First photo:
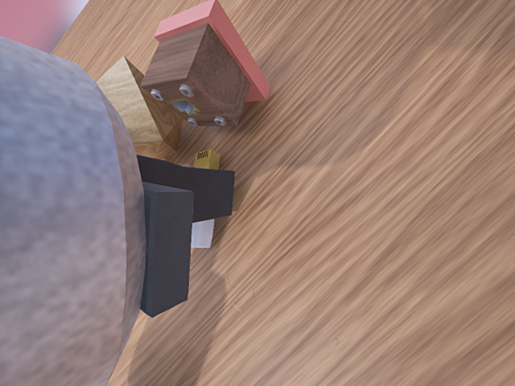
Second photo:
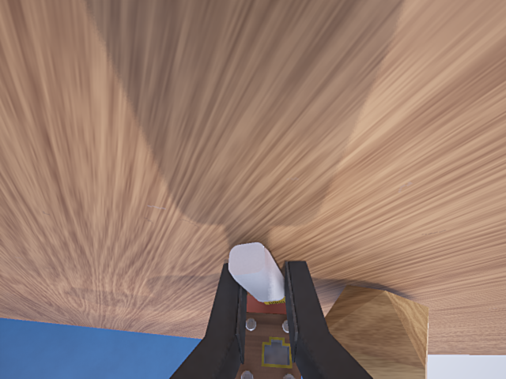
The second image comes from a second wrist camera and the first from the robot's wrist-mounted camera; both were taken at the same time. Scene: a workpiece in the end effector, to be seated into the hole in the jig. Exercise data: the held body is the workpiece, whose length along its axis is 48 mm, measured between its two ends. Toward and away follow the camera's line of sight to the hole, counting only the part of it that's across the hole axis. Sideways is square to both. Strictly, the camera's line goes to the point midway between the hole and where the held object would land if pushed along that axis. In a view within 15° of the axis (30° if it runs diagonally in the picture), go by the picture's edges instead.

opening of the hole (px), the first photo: (183, 106)
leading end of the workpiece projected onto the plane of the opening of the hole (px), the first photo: (215, 132)
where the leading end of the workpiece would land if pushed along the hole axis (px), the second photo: (276, 302)
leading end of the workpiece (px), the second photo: (277, 296)
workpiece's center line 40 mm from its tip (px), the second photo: (253, 267)
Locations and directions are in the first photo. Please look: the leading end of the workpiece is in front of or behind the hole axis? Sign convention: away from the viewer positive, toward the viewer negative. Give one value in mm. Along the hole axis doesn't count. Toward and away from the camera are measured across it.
13.4
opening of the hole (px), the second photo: (276, 354)
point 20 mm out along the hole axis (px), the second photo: (278, 352)
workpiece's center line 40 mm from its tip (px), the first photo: (197, 229)
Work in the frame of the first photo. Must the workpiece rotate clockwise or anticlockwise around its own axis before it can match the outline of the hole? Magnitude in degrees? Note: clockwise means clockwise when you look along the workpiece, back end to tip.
clockwise, 4°
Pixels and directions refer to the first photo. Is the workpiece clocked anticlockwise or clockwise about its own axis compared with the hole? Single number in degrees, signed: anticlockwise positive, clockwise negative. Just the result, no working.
4
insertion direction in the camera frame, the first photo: [0.27, -0.94, 0.19]
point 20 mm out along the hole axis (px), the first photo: (167, 145)
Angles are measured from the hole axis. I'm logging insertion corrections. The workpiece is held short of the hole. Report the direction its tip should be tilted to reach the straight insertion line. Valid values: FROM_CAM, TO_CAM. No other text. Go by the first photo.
TO_CAM
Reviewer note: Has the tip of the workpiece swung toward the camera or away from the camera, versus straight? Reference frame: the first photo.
The tip has swung 11° away from the camera.
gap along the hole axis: 13.0 mm
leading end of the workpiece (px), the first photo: (207, 153)
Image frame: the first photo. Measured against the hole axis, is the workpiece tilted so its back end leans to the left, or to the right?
right
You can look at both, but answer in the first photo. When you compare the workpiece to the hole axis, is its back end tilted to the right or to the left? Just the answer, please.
right
